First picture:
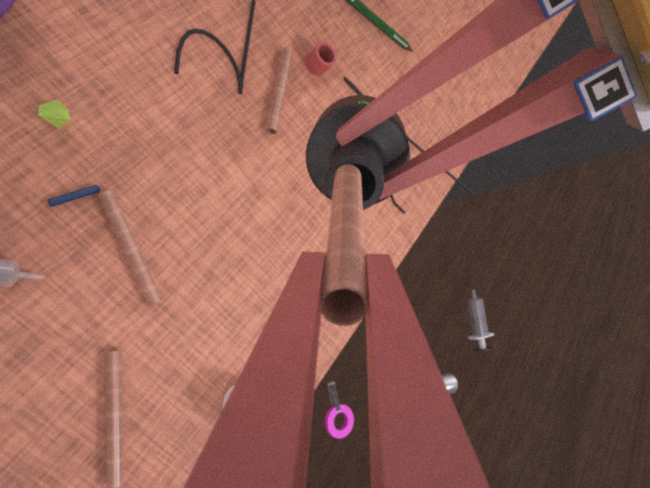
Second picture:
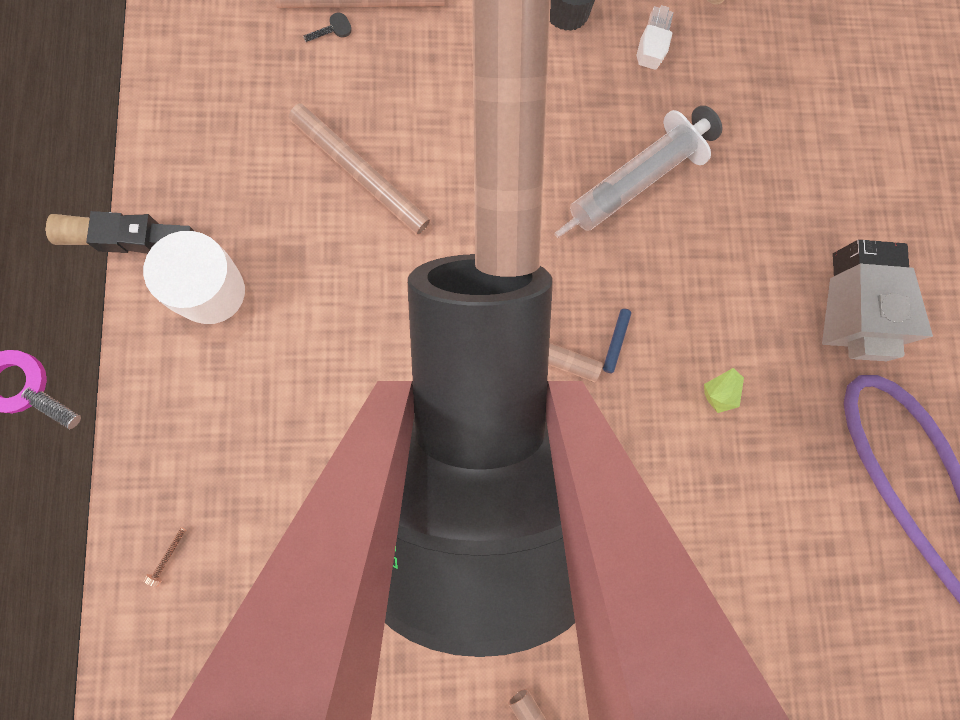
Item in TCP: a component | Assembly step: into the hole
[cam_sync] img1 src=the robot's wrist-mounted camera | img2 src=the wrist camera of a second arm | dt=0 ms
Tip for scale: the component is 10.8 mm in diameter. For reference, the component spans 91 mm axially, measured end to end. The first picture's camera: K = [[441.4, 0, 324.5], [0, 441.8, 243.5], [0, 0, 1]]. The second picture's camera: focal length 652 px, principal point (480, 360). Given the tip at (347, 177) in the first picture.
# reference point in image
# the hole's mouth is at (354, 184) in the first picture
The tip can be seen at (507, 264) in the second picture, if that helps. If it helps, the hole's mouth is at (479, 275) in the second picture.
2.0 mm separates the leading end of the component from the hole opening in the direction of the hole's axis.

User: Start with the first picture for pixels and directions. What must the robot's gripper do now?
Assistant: Swing the component's rear end 2.2 degrees left, pivoting on its tip. Move the component 3.1 mm right and 3.4 mm away from the camera. Then guide it straight in.
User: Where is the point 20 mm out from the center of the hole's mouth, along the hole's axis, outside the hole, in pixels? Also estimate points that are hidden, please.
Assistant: (352, 203)
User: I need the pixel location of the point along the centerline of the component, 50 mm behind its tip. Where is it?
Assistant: (346, 229)
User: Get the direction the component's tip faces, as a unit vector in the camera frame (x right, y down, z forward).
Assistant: [0.06, -0.45, 0.89]
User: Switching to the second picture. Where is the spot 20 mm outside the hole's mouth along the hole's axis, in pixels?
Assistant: (479, 152)
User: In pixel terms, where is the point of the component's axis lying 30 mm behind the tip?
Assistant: (510, 68)
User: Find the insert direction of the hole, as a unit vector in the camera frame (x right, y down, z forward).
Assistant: [0.00, 0.89, 0.46]
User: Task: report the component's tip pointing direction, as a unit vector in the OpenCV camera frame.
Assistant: [0.01, 0.87, 0.49]
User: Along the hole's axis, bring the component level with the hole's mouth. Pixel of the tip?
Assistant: (507, 275)
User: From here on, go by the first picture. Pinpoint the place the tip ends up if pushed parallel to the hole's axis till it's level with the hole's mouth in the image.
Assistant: (348, 175)
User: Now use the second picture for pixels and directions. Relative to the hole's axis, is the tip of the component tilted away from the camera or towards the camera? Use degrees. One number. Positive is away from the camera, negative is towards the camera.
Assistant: 2.5
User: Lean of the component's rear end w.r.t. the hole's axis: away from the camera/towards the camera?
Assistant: Towards
